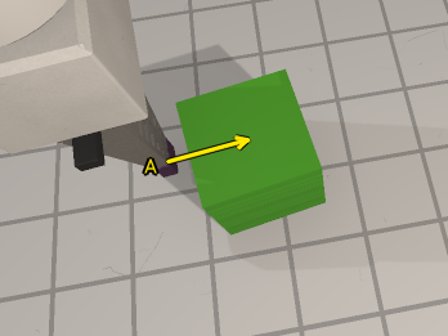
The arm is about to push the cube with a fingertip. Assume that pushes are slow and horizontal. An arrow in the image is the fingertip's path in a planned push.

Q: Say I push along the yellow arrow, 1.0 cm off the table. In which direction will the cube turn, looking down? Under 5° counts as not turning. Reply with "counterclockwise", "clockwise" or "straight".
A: clockwise

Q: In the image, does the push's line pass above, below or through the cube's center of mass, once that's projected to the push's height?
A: Above it

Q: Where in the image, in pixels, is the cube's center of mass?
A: (256, 156)

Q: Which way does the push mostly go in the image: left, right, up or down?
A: right
